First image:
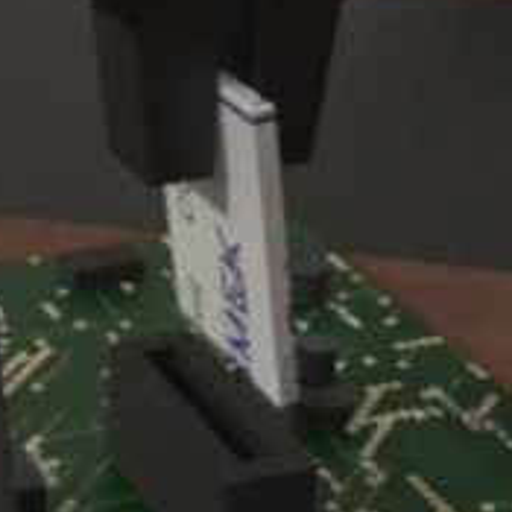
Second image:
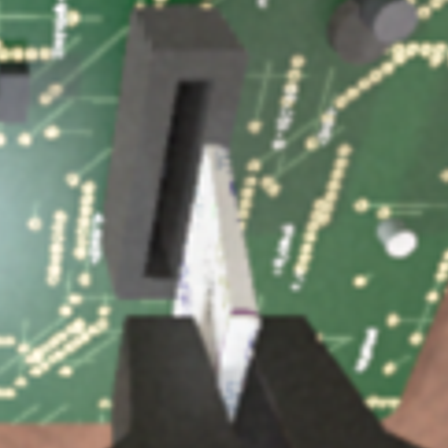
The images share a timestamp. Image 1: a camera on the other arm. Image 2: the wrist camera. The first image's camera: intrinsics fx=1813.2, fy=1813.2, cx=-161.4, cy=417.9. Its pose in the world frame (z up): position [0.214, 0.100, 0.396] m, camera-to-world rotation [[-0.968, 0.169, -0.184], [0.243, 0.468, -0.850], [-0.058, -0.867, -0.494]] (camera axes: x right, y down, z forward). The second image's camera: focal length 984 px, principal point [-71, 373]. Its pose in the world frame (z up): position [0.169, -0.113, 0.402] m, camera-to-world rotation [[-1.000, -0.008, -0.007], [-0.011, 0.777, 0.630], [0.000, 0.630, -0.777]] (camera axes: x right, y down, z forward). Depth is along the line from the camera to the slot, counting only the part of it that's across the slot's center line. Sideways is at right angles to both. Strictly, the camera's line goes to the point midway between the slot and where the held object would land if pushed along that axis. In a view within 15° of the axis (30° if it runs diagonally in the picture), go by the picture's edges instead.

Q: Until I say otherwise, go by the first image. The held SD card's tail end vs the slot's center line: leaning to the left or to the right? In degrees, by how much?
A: 8° left
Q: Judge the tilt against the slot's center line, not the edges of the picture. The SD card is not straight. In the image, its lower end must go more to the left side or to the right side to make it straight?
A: left
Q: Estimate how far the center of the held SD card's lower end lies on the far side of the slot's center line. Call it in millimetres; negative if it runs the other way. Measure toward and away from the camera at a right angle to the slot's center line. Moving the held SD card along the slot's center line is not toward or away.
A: -2.4
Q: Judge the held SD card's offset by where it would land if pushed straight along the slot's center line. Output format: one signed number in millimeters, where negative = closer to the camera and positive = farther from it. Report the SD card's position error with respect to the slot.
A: -2.4
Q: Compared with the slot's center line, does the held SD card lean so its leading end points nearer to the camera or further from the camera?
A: Further
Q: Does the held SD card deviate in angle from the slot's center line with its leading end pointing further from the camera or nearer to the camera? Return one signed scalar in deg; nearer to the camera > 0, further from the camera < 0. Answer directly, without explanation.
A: -4
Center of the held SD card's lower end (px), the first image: [236, 353]
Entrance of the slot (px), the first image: [206, 400]
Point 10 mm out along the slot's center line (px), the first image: [210, 317]
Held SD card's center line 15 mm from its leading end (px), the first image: [223, 225]
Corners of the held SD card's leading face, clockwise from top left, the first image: [179, 308], [197, 303], [299, 402], [280, 409]
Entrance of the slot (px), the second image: [176, 186]
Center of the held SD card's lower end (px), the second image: [197, 243]
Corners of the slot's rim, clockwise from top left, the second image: [177, 79], [214, 79], [174, 278], [142, 278]
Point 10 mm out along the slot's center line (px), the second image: [193, 229]
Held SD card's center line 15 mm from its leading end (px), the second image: [205, 319]
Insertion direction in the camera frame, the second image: [0.00, -0.63, 0.78]
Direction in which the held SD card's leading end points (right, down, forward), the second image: [0.15, -0.62, 0.77]
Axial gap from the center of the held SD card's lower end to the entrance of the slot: 7.2 mm
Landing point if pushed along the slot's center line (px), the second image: [184, 211]
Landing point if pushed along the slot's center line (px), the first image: [233, 413]
